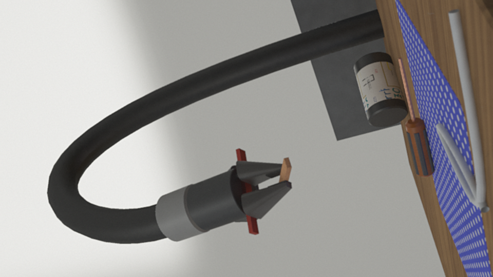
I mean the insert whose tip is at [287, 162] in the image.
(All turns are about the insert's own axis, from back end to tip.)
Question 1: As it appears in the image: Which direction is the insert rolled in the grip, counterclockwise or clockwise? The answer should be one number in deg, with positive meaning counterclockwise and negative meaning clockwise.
+6
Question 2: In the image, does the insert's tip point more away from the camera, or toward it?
toward
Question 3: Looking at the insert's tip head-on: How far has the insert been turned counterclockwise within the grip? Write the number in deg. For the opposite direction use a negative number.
+6
